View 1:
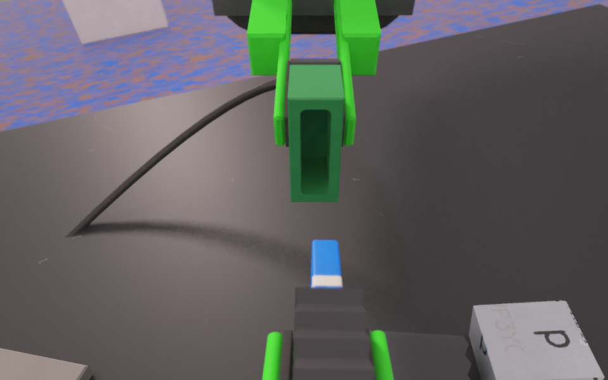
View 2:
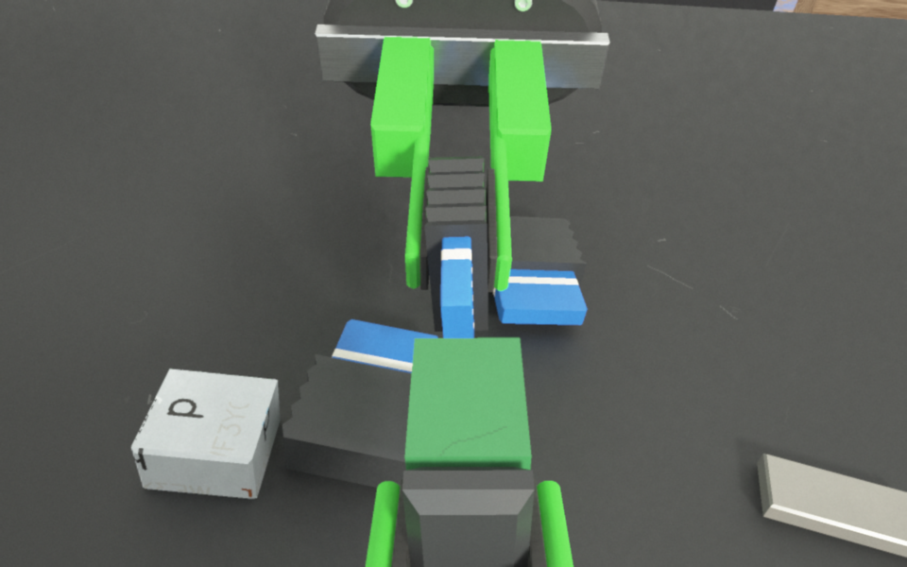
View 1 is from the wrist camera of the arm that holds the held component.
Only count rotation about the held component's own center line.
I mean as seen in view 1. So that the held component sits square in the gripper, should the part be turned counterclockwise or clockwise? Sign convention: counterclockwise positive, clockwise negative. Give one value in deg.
+4
